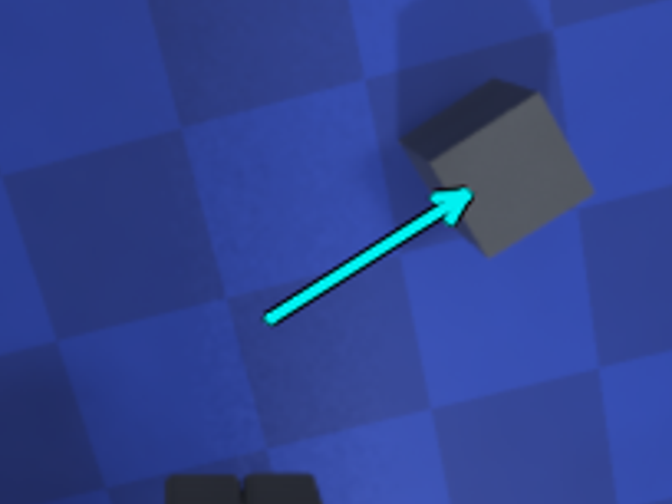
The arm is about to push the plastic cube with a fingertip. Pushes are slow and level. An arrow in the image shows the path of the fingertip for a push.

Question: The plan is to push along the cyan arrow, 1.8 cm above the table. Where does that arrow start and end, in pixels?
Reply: From (270, 318) to (465, 195)

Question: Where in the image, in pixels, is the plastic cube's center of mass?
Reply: (491, 165)

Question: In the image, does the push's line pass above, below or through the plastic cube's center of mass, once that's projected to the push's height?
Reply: Through it

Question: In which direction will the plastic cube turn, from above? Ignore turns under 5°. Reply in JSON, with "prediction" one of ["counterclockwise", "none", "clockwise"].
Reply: {"prediction": "none"}
